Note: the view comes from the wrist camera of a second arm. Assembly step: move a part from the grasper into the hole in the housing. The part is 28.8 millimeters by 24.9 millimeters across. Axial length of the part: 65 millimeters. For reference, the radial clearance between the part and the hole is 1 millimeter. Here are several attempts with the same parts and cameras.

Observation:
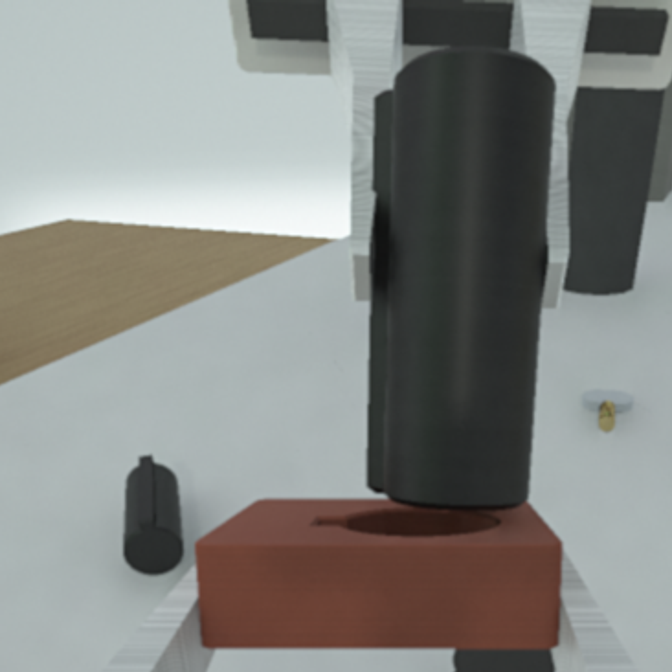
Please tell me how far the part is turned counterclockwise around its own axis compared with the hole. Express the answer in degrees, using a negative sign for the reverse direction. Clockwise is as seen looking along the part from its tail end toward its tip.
-30

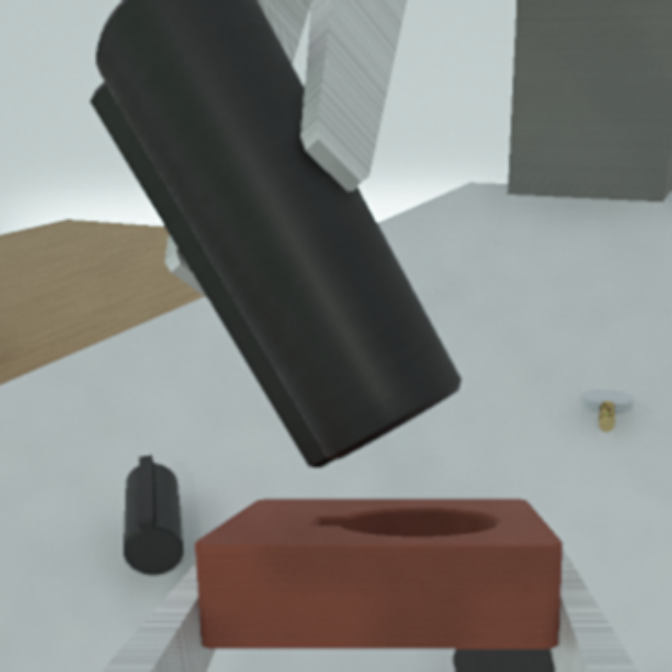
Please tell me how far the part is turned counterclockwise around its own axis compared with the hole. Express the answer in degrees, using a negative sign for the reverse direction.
-20

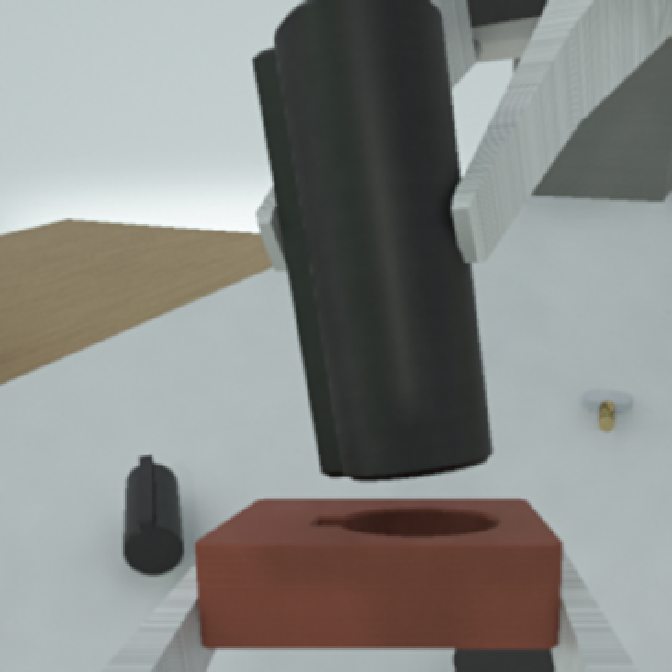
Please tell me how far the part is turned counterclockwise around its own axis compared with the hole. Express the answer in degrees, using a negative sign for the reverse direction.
-20

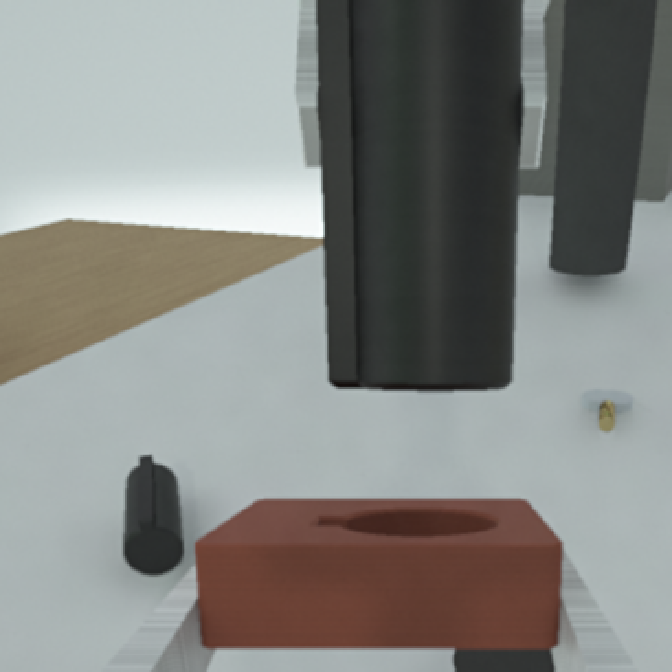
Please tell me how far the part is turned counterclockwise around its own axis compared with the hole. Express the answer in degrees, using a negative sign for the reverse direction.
0

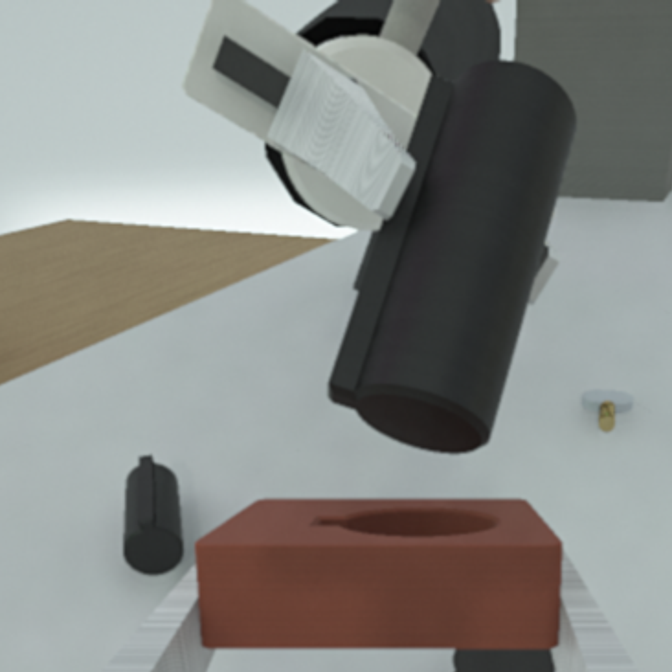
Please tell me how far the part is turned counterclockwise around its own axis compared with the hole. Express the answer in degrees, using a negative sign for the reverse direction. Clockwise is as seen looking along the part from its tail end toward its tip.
5

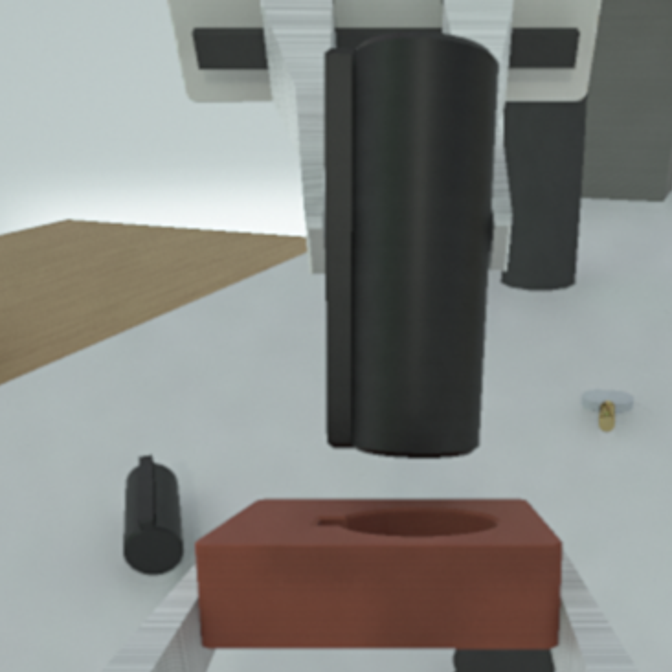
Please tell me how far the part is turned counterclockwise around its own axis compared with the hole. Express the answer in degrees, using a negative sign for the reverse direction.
3

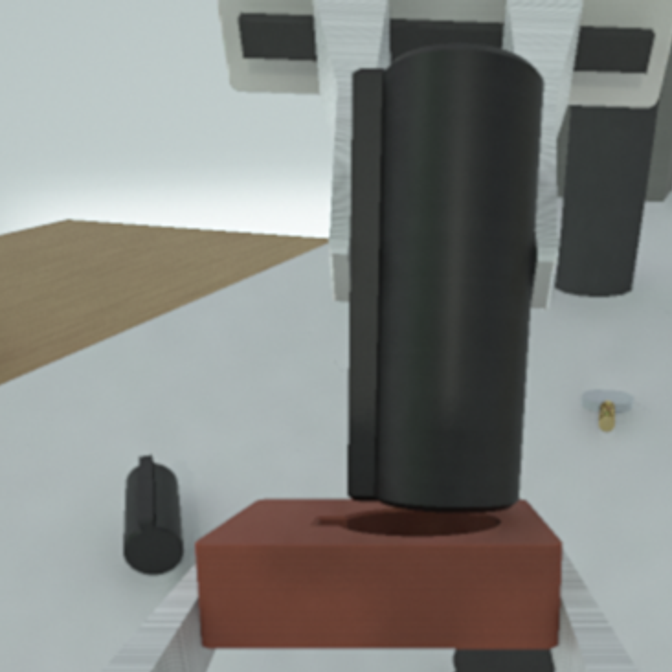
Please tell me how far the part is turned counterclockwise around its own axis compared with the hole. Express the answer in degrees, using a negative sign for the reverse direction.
0

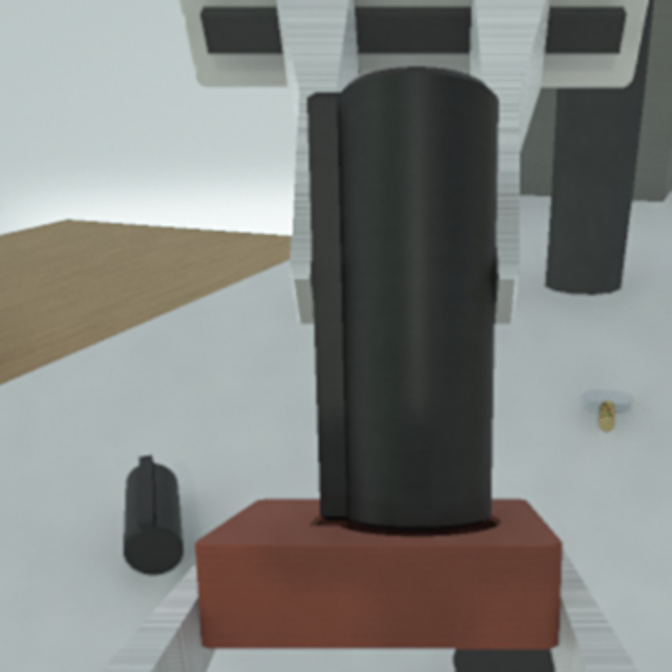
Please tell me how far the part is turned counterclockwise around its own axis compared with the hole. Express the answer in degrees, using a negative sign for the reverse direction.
0
